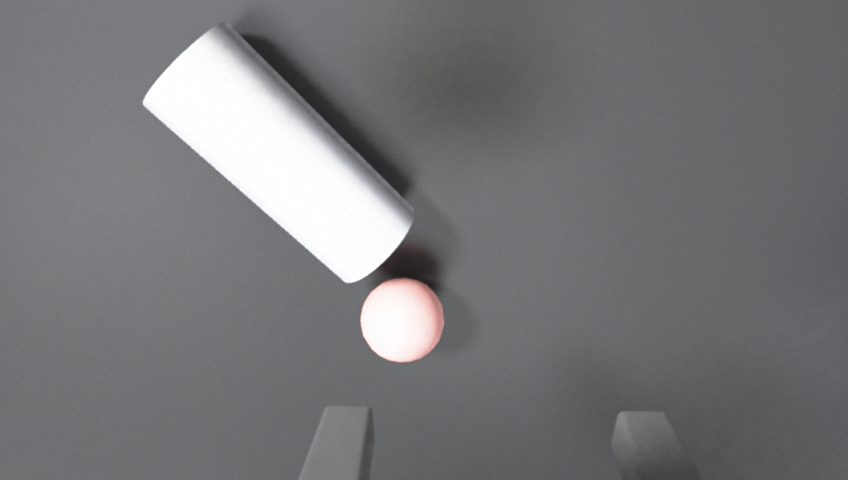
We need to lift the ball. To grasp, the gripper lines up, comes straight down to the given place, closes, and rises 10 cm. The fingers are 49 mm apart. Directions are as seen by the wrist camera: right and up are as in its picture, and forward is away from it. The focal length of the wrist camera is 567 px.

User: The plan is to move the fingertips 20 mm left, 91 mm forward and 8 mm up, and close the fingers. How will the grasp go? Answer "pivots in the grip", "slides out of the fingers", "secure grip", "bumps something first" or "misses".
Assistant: secure grip

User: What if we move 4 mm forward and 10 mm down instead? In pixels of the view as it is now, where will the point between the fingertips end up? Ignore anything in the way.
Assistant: (490, 468)

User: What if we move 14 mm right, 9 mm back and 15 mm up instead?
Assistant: (573, 363)

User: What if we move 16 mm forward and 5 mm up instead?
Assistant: (485, 384)

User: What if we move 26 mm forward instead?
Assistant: (480, 392)

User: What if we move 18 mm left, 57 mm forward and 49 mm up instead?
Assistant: (411, 205)

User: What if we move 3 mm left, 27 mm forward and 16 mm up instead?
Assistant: (470, 327)

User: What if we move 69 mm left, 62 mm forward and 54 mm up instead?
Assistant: (251, 190)

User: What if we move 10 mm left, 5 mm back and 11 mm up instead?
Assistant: (445, 379)
